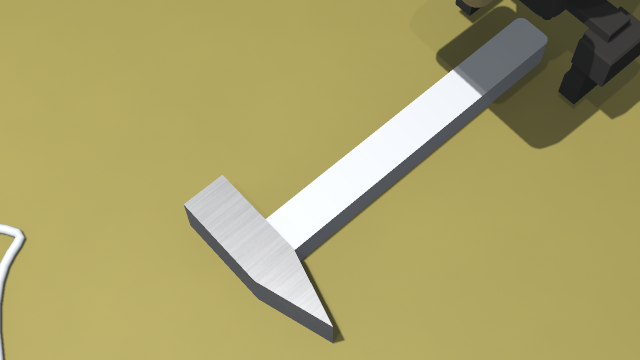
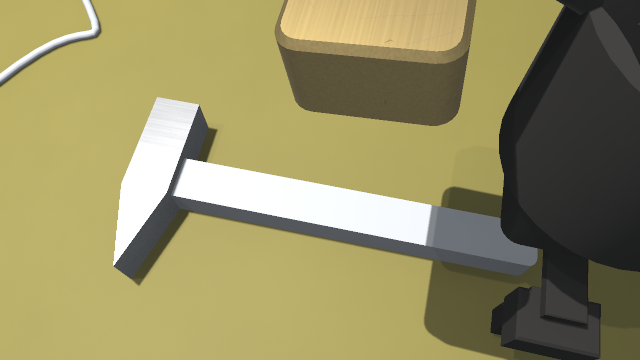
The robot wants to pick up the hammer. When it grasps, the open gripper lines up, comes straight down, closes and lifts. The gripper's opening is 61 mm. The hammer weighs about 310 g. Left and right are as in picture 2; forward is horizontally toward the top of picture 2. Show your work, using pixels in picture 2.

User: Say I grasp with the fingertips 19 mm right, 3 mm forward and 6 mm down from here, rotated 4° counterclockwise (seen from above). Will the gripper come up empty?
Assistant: Open fingertips: [556, 310] and [552, 188]
Their height above the table: 4 mm
Way in: clear.
Between the pads: nothing. They close 2 mm to the side of it.
Answer: Yes.
